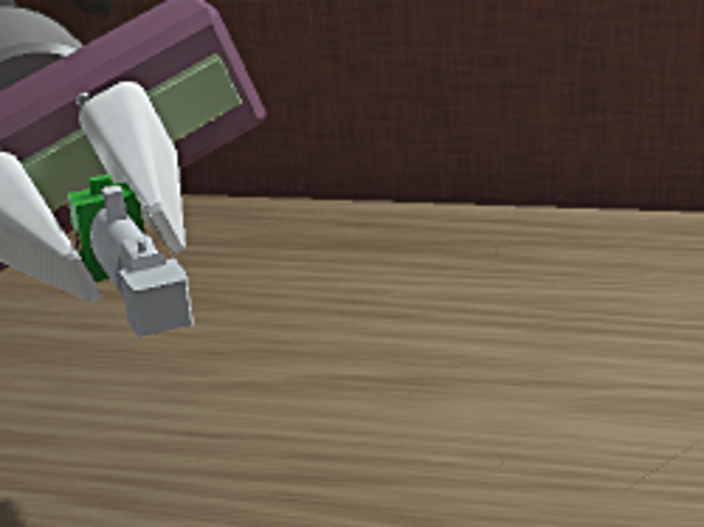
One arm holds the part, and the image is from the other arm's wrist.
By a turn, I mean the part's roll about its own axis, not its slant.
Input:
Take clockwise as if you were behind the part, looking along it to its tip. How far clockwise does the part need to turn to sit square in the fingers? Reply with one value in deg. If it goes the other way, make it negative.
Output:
19
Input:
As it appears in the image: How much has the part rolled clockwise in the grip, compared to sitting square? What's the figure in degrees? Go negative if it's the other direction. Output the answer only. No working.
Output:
19
